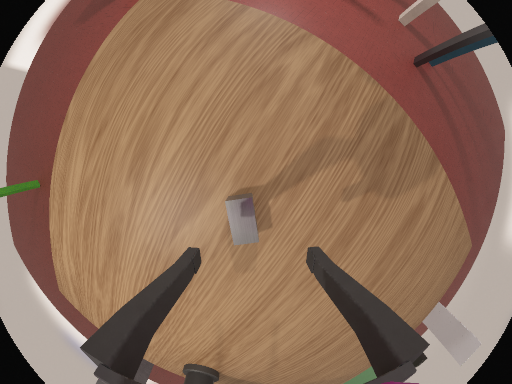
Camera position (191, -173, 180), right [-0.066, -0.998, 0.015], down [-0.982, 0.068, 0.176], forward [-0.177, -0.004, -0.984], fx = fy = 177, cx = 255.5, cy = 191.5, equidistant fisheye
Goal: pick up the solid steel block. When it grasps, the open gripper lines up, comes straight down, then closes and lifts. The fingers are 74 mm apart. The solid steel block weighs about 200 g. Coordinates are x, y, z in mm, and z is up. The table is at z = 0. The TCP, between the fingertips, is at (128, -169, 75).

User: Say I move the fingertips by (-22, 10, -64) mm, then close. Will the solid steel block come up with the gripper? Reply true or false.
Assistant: false

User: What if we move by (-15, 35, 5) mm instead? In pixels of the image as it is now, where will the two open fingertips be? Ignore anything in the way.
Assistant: (161, 273) and (258, 281)

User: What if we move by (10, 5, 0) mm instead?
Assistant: (191, 242) and (300, 242)

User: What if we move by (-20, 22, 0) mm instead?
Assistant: (179, 275) and (276, 279)

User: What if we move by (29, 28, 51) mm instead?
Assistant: (108, 250) and (273, 265)

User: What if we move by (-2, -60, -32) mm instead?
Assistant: (280, 235) and (356, 230)

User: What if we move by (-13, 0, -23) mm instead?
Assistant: (210, 255) and (298, 254)

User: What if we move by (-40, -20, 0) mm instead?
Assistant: (235, 297) and (326, 291)
